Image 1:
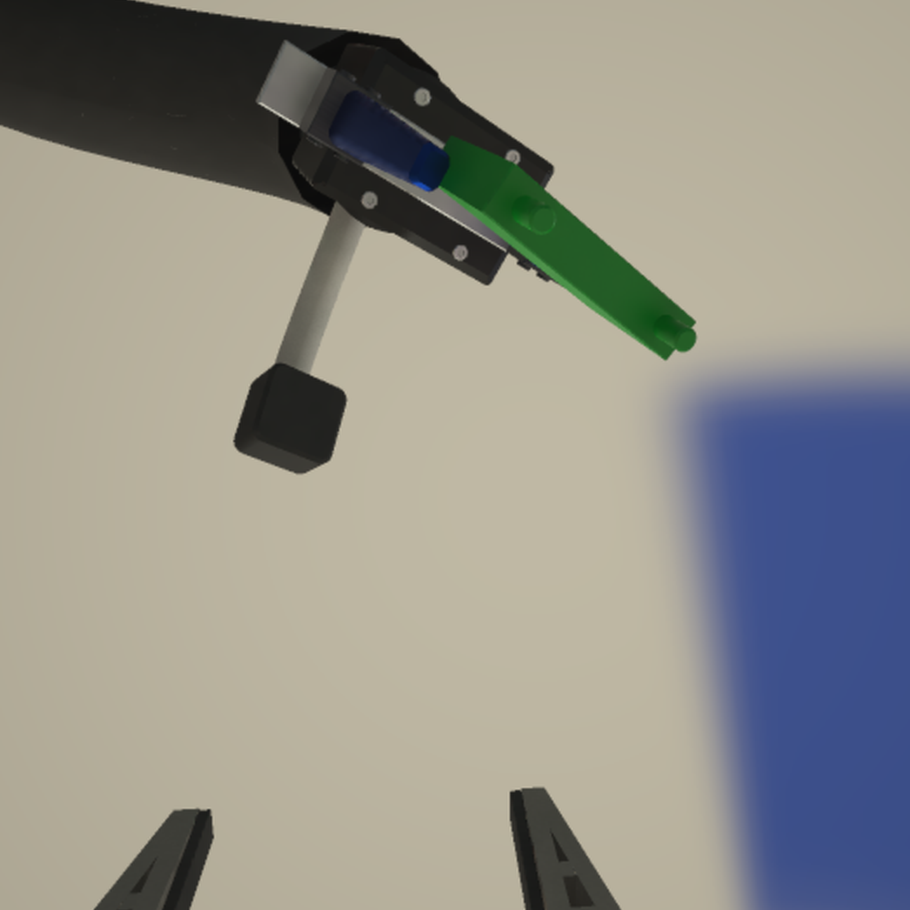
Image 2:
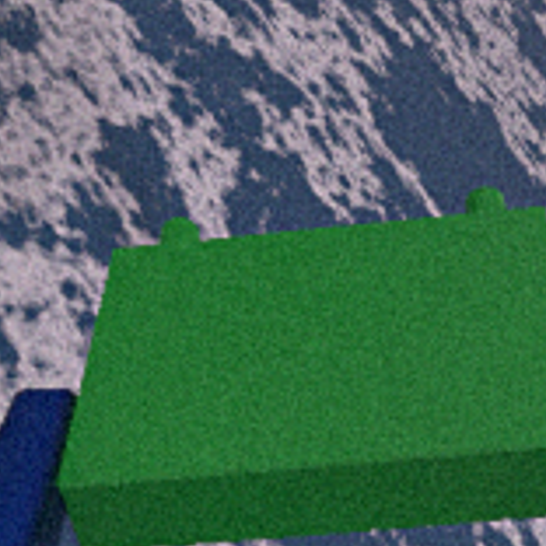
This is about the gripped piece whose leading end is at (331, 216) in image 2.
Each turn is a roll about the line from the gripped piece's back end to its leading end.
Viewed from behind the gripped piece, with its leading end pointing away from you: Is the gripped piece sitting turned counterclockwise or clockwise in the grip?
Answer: counterclockwise
